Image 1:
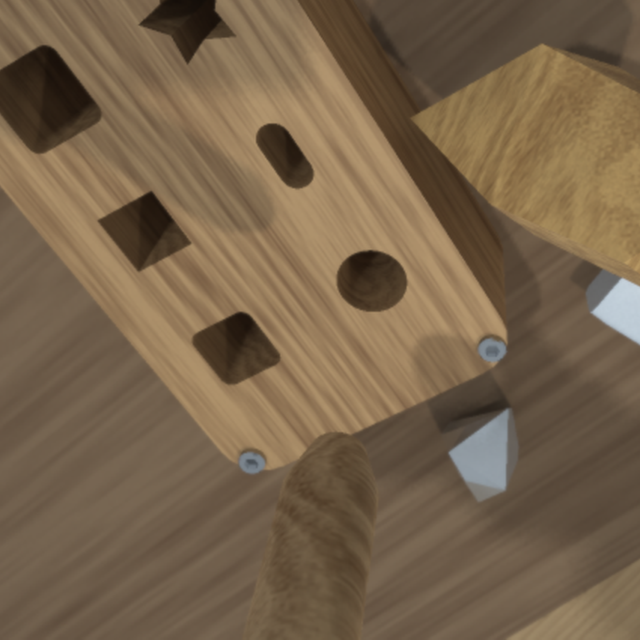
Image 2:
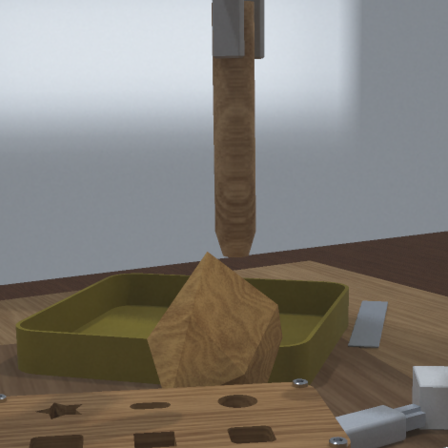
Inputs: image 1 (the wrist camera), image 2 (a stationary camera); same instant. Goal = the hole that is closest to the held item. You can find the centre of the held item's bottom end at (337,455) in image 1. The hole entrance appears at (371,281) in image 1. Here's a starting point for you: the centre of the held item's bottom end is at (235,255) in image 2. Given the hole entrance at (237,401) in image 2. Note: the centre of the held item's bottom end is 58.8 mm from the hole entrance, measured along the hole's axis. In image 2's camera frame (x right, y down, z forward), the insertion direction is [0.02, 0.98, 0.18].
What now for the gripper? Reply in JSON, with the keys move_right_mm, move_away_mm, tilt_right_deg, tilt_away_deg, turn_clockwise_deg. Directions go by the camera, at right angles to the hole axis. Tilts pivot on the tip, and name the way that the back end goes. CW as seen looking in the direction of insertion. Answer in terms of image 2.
{"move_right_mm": 0.0, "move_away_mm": 0.1, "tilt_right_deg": 0, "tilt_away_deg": 0, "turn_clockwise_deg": 0}
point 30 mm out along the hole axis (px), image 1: (356,358)
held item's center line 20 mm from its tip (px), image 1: (320,542)
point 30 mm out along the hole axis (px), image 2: (236,327)
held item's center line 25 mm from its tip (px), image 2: (235,190)
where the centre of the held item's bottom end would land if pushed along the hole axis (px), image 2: (237,401)
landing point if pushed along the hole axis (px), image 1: (371,281)
